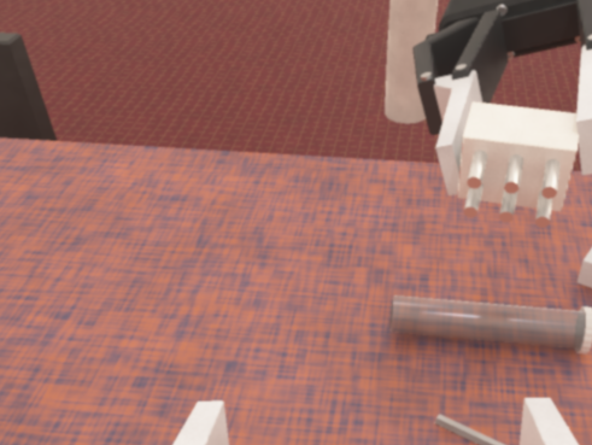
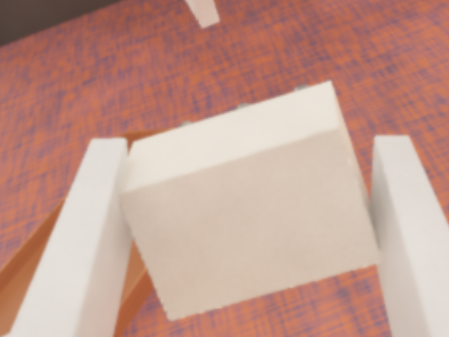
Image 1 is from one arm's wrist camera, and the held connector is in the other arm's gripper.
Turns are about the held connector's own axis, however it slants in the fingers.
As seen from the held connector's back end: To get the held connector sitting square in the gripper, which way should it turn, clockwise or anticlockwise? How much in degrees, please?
Clockwise, 18°
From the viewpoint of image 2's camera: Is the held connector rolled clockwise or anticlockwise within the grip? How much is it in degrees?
Anticlockwise, 18°
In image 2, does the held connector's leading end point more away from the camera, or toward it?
Away
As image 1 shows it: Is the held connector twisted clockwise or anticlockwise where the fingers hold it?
Clockwise
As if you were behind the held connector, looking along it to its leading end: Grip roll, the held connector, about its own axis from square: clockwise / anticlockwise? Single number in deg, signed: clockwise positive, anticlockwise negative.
-18
